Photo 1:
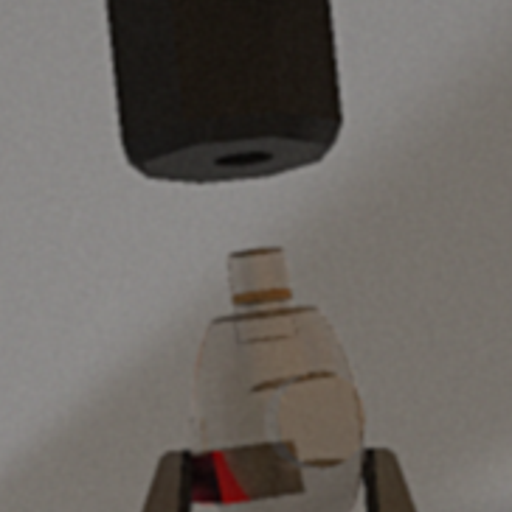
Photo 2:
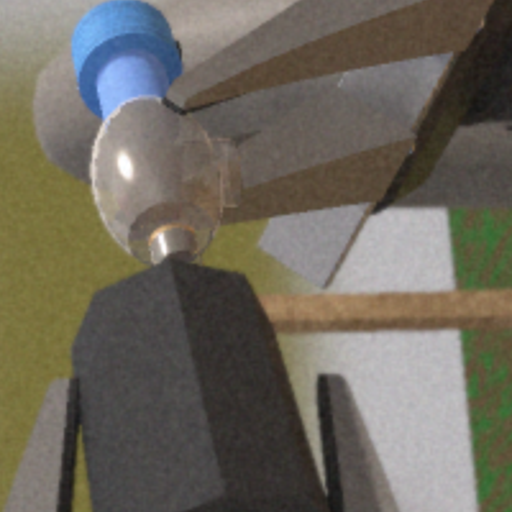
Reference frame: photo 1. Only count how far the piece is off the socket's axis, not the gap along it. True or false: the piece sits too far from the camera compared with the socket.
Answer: False
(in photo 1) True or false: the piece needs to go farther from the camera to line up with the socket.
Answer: True
